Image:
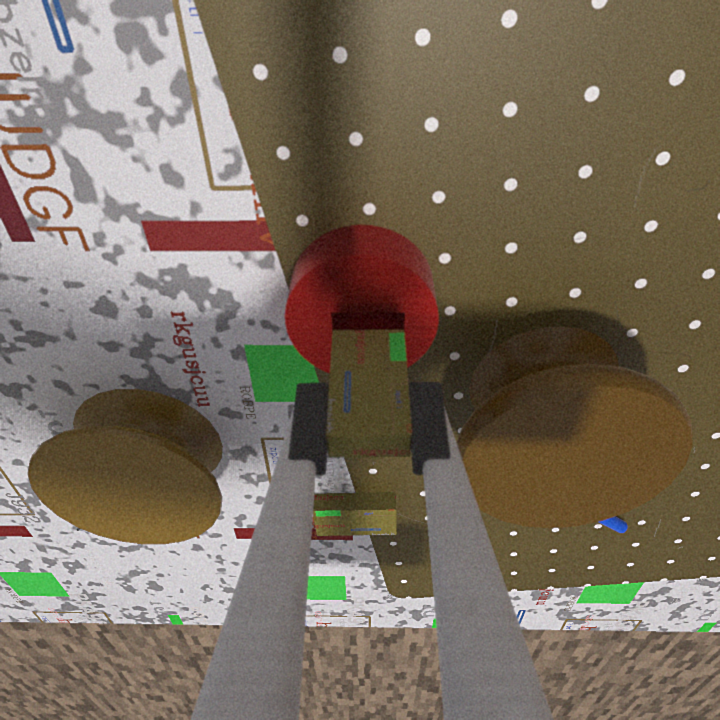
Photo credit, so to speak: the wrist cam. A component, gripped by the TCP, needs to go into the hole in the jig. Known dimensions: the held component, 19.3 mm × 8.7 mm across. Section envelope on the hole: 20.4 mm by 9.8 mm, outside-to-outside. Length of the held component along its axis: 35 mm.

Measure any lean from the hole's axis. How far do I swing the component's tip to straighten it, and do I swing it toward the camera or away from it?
5°, away from the camera

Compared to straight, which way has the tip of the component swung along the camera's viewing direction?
Toward the camera

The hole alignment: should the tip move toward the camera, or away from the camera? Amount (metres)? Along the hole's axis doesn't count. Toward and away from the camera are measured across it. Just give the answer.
Toward, 0.001 m

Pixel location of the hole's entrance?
(368, 326)

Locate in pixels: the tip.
(368, 340)

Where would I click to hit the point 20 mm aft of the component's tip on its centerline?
(368, 396)

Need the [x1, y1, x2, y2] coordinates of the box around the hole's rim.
[330, 312, 405, 340]

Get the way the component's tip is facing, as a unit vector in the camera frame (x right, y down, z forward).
[0.01, -0.72, 0.70]

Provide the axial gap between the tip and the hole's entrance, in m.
0.005 m

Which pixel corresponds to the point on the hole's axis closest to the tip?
(368, 337)

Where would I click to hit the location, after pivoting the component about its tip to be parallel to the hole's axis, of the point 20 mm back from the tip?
(367, 391)

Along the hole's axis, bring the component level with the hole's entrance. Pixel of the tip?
(368, 330)

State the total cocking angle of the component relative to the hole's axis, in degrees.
5 degrees
